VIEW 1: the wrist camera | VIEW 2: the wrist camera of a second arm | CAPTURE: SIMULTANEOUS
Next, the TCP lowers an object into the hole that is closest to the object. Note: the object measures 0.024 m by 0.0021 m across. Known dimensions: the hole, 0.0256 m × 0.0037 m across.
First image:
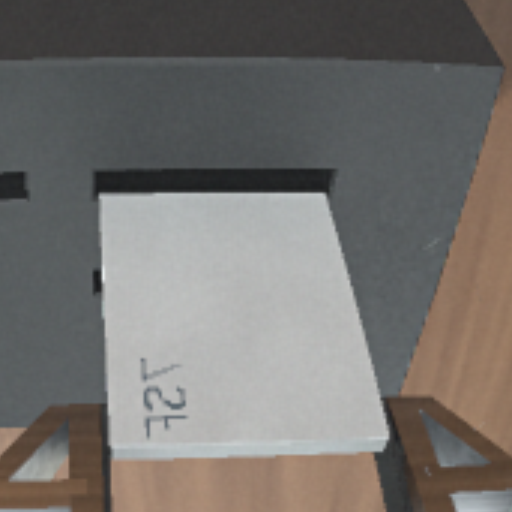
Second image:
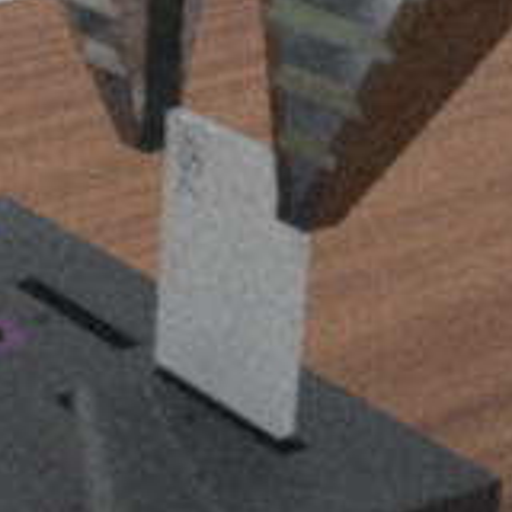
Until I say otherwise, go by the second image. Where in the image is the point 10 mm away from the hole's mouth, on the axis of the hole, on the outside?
(233, 330)
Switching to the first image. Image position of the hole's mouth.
(214, 184)
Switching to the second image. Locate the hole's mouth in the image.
(228, 407)
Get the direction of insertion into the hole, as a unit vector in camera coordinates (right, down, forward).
[0.00, 0.89, 0.46]
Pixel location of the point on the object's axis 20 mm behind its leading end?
(232, 238)
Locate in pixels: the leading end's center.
(221, 397)
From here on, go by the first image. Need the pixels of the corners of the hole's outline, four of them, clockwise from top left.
(94, 172), (334, 171), (329, 197), (94, 199)
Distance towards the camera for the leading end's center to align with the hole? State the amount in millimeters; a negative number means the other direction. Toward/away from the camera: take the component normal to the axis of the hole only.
+0.8
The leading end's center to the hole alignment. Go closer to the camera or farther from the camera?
closer
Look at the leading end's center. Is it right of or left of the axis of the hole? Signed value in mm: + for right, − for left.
-0.5
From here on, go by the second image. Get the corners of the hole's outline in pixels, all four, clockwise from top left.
(152, 370), (177, 364), (309, 446), (284, 454)
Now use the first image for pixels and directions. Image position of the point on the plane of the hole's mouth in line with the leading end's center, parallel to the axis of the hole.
(211, 190)
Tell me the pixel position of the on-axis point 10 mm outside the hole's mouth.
(226, 249)
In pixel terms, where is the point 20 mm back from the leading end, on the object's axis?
(236, 342)
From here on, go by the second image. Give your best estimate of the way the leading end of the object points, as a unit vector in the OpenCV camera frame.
[0.00, 0.89, 0.46]
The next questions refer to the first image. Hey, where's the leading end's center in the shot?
(212, 199)
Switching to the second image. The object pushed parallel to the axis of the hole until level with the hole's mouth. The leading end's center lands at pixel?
(220, 407)
